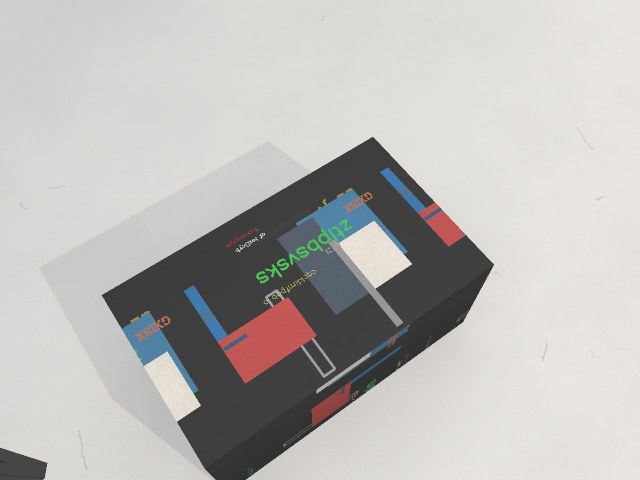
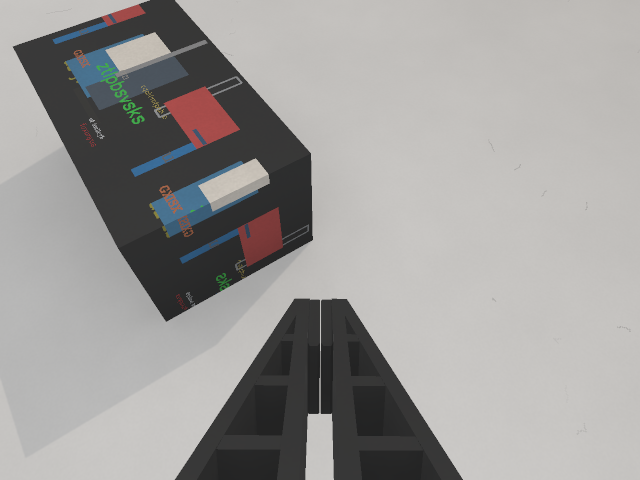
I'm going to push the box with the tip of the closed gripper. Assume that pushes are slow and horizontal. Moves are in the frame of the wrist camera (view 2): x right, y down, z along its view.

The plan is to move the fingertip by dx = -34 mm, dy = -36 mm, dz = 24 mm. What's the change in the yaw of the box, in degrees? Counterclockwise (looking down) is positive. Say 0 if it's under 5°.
0
